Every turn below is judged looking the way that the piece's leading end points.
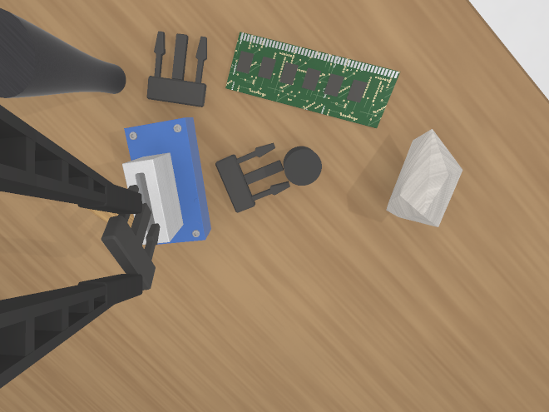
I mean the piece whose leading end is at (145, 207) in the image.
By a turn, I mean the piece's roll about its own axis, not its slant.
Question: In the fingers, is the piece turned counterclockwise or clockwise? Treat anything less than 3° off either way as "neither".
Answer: counterclockwise
